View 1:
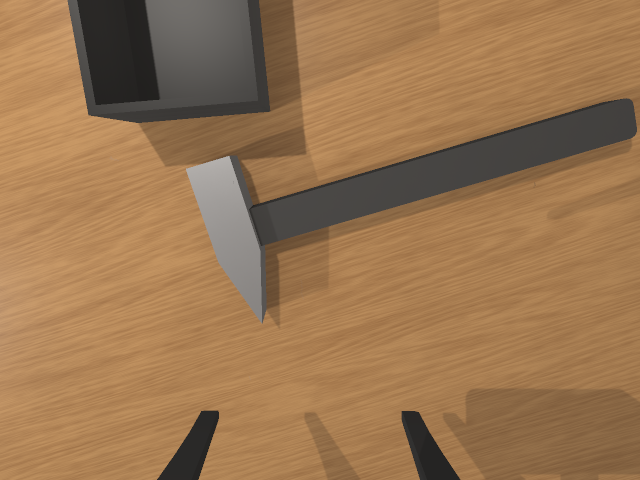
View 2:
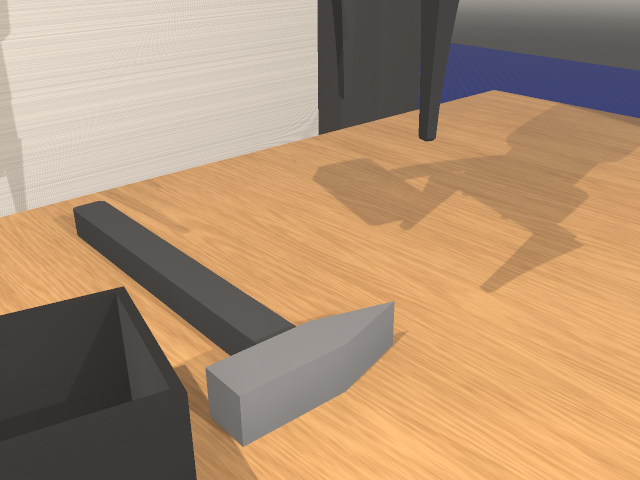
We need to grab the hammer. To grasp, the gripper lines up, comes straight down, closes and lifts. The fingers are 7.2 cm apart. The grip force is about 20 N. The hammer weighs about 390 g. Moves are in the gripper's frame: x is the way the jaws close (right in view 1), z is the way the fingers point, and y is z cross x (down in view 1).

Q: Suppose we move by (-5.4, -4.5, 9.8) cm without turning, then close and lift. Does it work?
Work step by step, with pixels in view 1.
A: Open fingertips: (158, 247) and (281, 248)
Their height above the table: 0.6 cm
Way in: clear.
The fingers overlap it by 1.8 cm from their tips.
Width at the pads: 2.3 cm
Once gripped, the pads press on it about 10° from head-on.
Weight: about 390 g
Center of mass: (260, 219), 2.2 cm horizontally from the middle of where it's gripped
The pads can hold that.
Answer: Yes

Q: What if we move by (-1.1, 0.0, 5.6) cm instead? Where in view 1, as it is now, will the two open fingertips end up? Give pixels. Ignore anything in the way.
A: (219, 350) and (359, 351)

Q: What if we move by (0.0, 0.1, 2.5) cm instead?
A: (230, 382) and (390, 383)

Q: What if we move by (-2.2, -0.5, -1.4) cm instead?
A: (148, 424) and (349, 425)

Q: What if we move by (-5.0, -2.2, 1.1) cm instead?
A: (98, 348) and (276, 349)

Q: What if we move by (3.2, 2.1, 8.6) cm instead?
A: (304, 361) and (425, 362)

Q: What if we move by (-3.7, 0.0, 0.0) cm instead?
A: (124, 413) and (308, 414)
